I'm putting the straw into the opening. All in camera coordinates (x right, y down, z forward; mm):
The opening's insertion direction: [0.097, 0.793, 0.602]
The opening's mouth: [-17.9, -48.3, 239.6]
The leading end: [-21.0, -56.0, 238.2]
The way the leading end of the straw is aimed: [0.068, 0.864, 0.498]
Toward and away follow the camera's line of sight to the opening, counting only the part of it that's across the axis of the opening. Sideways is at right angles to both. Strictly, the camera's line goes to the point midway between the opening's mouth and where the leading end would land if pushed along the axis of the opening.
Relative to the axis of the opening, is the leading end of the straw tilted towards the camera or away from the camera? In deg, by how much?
towards, 7°
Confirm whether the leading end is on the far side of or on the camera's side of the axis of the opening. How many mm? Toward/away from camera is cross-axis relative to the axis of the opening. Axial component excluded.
far side, 3.8 mm
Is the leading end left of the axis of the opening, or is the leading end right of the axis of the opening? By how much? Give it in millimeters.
left, 2.0 mm
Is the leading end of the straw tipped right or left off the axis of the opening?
left
